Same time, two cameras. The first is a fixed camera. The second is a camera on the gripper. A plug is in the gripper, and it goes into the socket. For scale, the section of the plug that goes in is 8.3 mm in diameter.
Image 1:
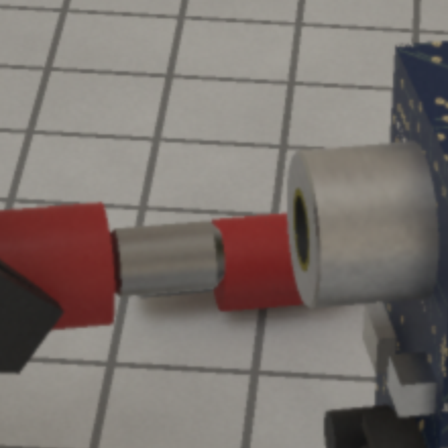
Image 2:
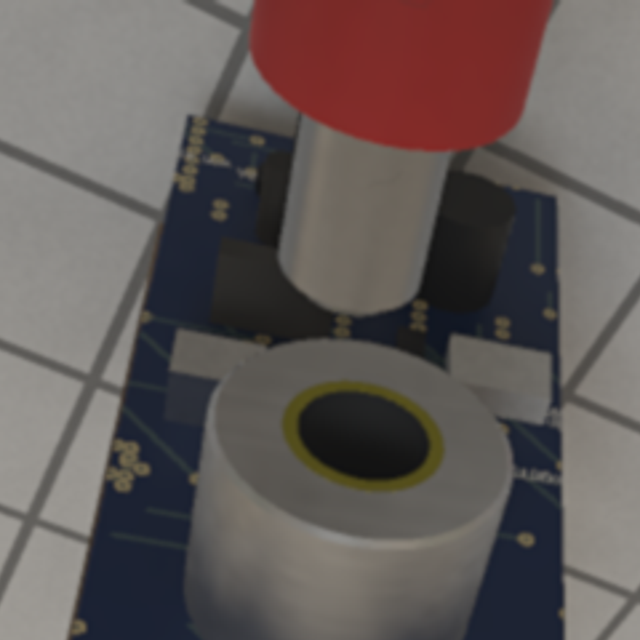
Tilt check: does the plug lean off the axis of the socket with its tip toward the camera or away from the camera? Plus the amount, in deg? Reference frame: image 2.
0°
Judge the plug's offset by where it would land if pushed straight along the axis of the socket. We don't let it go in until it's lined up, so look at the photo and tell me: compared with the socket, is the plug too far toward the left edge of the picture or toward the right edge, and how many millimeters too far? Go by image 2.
Toward the left edge, 2.9 mm
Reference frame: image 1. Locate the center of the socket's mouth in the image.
[301, 229]
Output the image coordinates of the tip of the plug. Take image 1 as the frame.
[221, 253]
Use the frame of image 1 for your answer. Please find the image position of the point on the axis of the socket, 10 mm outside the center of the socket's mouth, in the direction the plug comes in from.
[221, 236]
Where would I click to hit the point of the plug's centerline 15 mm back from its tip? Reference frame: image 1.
[98, 264]
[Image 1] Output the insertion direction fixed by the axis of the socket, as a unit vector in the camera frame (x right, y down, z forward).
[0.97, -0.08, 0.21]
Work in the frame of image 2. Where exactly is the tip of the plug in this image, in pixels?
[346, 284]
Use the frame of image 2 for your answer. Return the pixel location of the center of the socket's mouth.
[364, 435]
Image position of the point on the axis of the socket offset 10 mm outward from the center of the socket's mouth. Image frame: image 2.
[392, 307]
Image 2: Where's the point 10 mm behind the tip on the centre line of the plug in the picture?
[376, 134]
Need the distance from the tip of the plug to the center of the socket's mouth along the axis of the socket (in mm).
10.6
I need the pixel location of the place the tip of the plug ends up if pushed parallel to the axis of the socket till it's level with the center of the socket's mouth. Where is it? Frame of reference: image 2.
[319, 420]
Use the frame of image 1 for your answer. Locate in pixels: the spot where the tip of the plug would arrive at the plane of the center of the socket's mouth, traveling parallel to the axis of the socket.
[306, 246]
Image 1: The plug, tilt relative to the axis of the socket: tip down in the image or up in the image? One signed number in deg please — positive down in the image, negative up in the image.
0
